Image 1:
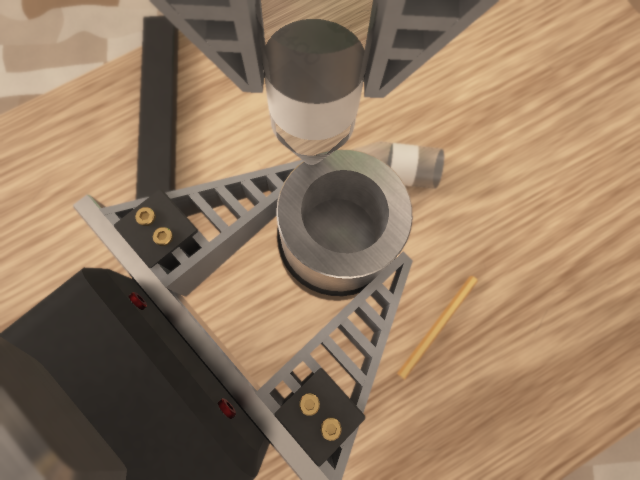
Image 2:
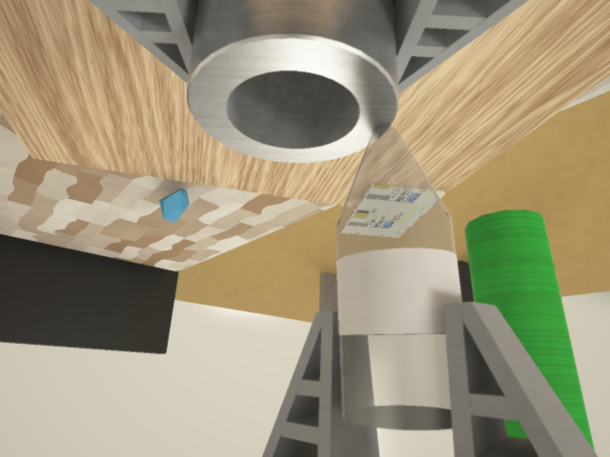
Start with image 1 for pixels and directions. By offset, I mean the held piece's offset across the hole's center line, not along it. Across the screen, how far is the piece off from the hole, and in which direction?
11.3 mm to the left
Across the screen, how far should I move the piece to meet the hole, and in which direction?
11.3 mm to the right
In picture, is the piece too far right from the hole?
No
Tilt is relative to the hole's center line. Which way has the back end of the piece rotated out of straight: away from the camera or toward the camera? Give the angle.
Away from the camera, 3°
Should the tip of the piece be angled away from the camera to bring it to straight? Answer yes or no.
yes
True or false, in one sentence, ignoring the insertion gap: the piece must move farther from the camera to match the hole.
False, it must not move farther from the camera.
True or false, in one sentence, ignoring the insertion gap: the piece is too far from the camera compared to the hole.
True, it is too far from the camera.
